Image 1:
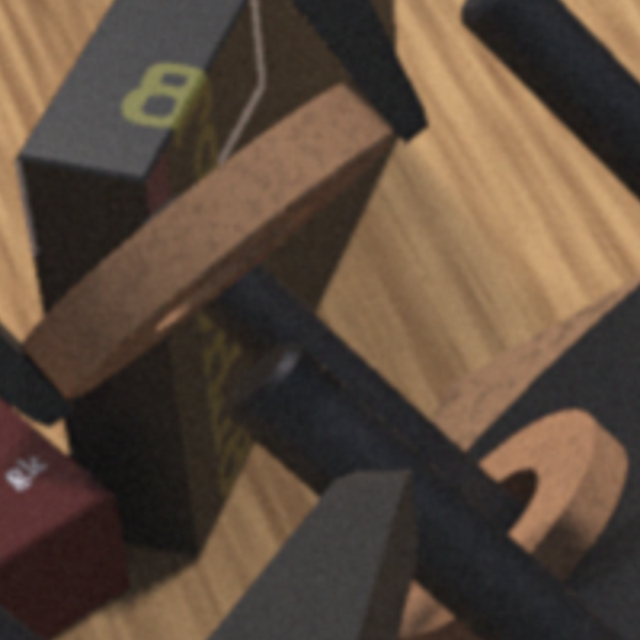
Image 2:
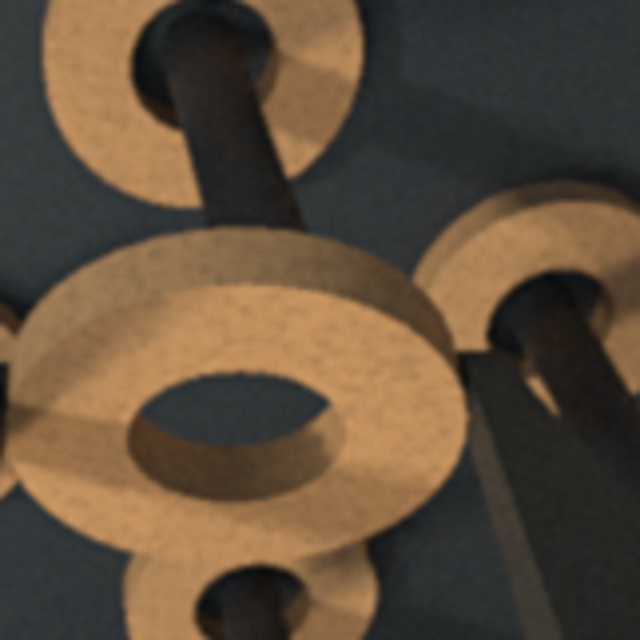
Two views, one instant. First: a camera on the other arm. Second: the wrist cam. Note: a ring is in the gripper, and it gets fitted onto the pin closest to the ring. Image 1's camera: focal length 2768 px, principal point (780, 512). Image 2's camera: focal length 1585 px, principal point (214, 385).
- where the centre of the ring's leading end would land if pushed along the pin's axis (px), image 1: (301, 328)
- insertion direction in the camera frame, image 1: [0.66, 0.64, 0.40]
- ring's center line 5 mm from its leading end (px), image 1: (195, 220)
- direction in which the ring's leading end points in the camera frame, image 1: [0.63, 0.77, 0.13]
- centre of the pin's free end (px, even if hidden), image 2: (285, 322)
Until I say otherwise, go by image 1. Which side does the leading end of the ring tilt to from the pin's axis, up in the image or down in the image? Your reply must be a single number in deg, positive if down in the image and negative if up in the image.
+8
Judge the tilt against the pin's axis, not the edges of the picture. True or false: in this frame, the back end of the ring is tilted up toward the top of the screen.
True
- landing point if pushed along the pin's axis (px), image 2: (220, 330)
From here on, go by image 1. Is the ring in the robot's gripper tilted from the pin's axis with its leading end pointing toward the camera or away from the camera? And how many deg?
toward, 16 deg
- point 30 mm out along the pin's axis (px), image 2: (359, 558)
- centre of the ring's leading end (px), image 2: (233, 382)
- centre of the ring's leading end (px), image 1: (234, 267)
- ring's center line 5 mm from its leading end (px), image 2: (235, 433)
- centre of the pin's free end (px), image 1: (257, 374)
